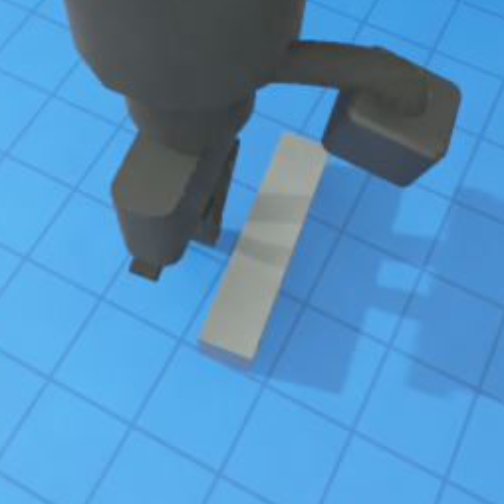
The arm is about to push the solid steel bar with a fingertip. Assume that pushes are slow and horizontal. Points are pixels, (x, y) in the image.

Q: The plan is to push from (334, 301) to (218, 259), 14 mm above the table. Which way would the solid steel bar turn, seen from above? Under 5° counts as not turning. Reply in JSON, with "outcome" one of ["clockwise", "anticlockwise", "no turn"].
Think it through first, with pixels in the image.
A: In the image, it goes mostly left.
The center of mass is at (267, 246).
The push's line passes below the center of mass.
Pushing left, below the center of mass, turns it clockwise.
Answer: {"outcome": "clockwise"}
